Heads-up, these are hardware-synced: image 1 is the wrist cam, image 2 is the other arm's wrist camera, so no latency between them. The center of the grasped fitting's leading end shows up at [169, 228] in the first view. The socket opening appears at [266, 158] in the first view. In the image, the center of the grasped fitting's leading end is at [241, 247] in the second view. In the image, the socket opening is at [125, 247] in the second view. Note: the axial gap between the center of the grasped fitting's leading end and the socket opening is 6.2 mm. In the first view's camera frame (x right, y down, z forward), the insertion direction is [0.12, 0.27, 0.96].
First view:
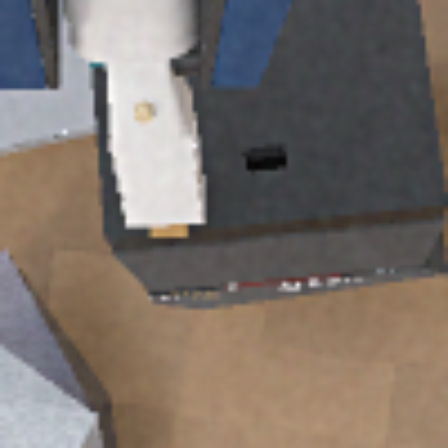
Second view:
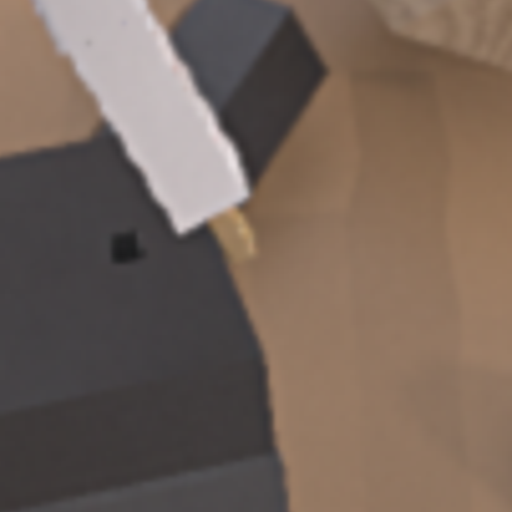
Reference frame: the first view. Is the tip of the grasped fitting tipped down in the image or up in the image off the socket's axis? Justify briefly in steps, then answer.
Tip at [169, 228]
30 mm back along its center line: [149, 107]
If it were straight, that would be at [144, 190]
The difference has a component of 85.6 px up in the image
At about 7.99 px/mm, that's 85.6 / 7.99 = 10.7 mm
Its rear end leans asin(10.7 / 30) = 21° that way, so its tip points down in the image
Answer: Down

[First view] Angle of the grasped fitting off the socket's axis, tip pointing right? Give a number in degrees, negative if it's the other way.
-1

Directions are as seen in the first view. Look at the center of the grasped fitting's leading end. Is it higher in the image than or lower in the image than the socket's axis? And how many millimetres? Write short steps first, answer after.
Tip at [169, 228], socket at [266, 158]
Gap along the axis ≈ 6.2 mm
Pushed straight in, it lands at [174, 235]
Its miss has a component of 75.4 px down in the image
Scale that way ≈ 6.82 px/mm
Offset = 75.4 / 6.82 = 11.1 mm
Answer: Lower, 11.1 mm
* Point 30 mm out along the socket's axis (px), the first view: [257, 110]
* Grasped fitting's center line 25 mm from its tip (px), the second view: [120, 48]
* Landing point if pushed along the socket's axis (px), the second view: [247, 299]
